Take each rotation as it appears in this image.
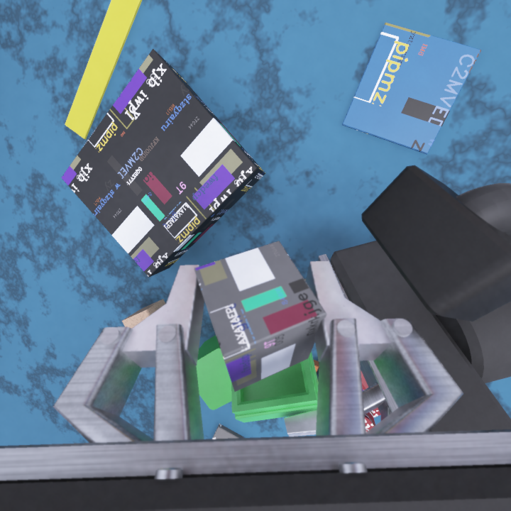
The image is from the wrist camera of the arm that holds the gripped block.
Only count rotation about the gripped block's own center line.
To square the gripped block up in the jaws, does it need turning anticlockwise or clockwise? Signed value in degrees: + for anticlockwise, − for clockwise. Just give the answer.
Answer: -21
